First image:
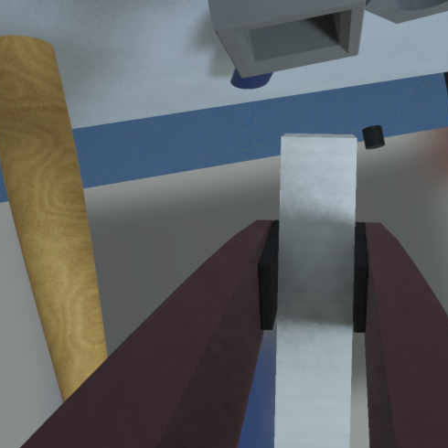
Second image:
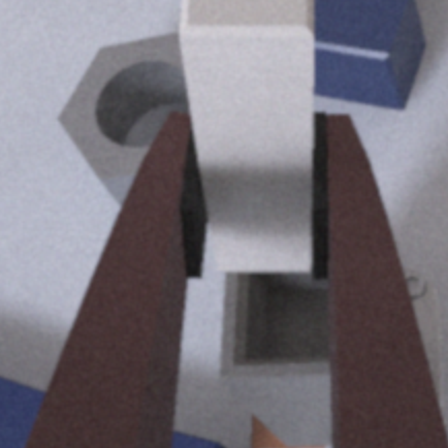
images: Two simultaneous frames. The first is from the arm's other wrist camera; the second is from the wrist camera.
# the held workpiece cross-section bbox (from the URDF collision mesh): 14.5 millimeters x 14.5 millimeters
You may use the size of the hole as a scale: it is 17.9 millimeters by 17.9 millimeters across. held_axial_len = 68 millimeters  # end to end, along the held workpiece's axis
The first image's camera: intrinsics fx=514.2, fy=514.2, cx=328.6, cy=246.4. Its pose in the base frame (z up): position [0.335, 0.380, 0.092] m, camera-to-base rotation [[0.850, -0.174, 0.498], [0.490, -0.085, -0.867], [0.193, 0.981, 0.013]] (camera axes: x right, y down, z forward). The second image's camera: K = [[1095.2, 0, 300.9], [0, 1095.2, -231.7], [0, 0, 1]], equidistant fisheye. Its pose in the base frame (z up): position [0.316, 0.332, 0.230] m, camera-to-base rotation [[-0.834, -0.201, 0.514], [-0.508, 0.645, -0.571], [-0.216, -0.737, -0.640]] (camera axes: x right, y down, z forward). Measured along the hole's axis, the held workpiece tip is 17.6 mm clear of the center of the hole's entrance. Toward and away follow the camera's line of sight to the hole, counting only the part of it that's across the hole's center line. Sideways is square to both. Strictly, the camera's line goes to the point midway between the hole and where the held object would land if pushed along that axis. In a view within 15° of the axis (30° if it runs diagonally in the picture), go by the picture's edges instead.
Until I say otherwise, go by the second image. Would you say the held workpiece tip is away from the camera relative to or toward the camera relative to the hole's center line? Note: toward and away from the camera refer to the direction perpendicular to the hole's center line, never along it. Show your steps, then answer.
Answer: The second image: tip at x=264, y=232, hole at x=295, y=306
The first image: tip at x=320, y=140, hole at x=295, y=44
Let g be the gap along the axis, d the offset away from the second image's camera, and s the offset to the right in the second image
s ≈ 2.2 mm
In the second image it looks 12.9 mm out along the axis: 0.41 g + 0.91 d - 0.01 s = 12.9
In the first image it looks 18.8 mm out along the axis: 0.93 g + 0.31 d + 0.18 s = 18.8
Solving: g = 17.7 mm, d = 6.2 mm
Answer: away

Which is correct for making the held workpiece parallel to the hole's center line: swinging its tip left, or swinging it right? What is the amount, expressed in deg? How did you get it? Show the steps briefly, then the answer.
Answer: Tip at x=264, y=232
50 mm back along its center line: x=253, y=66
If it were straight, that would be at x=167, y=68
The difference has a component of 74.5 px right
At about 8.0 px/mm, that's 74.5 / 8.0 = 9.3 mm
Its back end leans asin(9.3 / 50) = 11° that way, so its tip points left
Answer: right, 11 degrees

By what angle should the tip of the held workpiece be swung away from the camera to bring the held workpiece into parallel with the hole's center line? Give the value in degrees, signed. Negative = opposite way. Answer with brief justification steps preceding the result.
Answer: Tip at x=264, y=232
50 mm back along its center line: x=253, y=66
If it were straight, that would be at x=167, y=68
The difference has a component of 35.2 px toward the camera
At about 6.38 px/mm, that's 35.2 / 6.38 = 5.5 mm
Its back end leans asin(5.5 / 50) = 6° that way, so its tip points away from the camera
Answer: -6
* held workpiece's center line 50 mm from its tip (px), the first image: x=315, y=383
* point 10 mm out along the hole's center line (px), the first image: x=305, y=96
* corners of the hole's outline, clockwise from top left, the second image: x=246, y=263, x=347, y=256, x=347, y=351, x=242, y=356
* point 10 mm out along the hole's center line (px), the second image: x=282, y=285
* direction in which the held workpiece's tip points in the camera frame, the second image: [0.00, 0.75, 0.66]
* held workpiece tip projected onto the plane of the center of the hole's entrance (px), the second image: x=289, y=273
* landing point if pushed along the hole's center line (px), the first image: x=303, y=55
